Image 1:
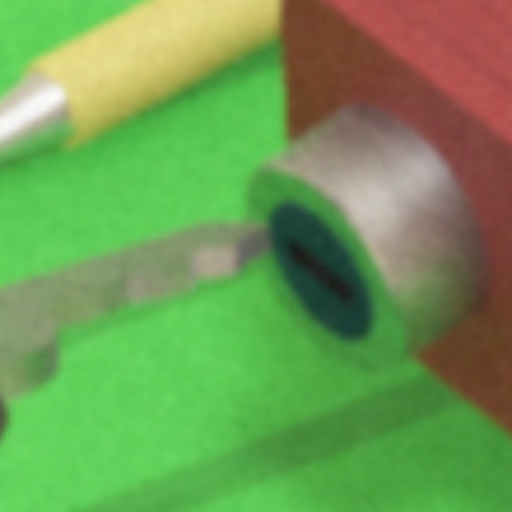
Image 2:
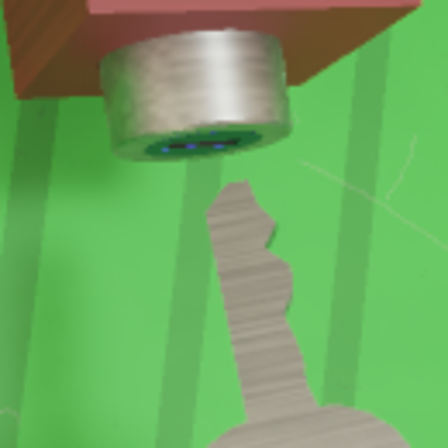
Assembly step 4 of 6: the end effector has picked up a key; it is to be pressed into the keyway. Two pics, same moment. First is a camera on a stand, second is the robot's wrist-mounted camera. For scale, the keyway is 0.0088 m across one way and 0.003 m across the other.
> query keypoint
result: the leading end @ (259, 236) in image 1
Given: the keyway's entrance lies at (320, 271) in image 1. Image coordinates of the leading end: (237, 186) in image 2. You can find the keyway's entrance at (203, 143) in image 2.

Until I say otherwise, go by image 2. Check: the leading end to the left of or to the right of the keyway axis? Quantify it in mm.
right, 3.2 mm

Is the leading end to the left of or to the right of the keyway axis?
right

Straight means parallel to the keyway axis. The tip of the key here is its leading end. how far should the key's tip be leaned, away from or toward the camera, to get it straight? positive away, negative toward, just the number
-17°

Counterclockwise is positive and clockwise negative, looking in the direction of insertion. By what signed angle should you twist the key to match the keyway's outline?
-22°

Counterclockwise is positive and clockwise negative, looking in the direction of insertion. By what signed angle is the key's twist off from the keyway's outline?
+22°

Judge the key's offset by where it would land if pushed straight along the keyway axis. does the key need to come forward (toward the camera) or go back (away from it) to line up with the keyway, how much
back, 8.7 mm

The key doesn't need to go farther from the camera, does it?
Yes, it does.

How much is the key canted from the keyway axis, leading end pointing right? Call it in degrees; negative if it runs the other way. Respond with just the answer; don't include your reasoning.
-3

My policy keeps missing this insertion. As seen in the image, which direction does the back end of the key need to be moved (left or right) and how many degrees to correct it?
Left, 3 degrees

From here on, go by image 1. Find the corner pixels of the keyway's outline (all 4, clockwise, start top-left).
(287, 233), (353, 286), (354, 309), (288, 257)

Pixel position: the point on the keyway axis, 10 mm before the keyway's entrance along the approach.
(235, 328)

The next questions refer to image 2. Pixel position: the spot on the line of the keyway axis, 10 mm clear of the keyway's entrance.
(215, 227)

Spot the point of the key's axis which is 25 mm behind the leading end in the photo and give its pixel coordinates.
(280, 393)

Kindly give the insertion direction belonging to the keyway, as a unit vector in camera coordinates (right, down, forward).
[-0.14, -0.99, 0.01]

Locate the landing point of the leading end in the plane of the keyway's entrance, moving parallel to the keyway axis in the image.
(229, 126)

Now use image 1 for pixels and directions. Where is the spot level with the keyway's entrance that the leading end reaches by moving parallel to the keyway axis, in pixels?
(317, 197)

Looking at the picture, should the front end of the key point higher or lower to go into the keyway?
higher

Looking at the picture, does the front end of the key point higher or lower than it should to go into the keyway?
lower

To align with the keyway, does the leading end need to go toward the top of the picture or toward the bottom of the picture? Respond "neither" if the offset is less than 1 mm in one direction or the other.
down

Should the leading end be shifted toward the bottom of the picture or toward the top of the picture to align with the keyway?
down

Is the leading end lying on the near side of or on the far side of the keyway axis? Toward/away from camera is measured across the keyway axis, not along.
near side

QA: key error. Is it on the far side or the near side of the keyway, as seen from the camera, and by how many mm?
Near side, 7.4 mm
